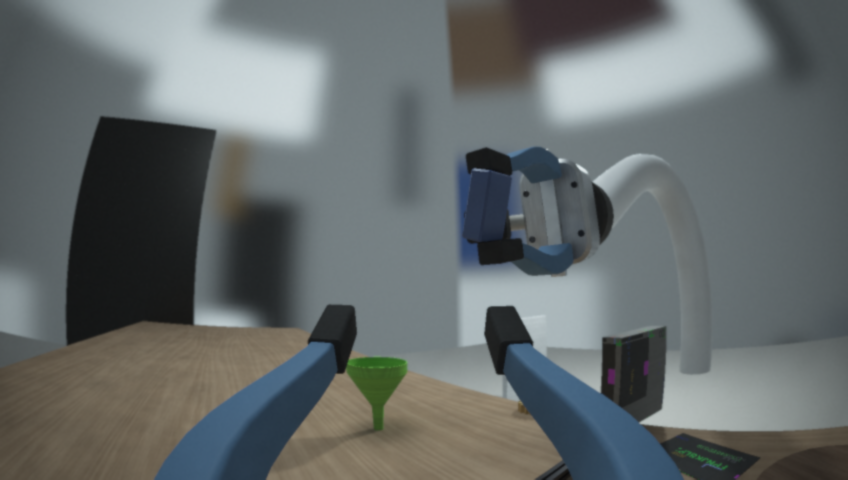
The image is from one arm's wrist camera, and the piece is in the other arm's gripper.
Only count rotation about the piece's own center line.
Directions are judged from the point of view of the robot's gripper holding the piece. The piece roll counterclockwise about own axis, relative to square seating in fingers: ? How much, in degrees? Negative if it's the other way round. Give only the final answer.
+19

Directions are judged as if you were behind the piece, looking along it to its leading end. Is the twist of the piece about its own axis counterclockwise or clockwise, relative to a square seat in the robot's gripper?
counterclockwise

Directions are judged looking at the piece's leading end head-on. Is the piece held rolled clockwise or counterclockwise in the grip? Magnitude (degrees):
clockwise, 19°

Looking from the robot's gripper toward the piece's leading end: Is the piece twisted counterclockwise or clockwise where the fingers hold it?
counterclockwise
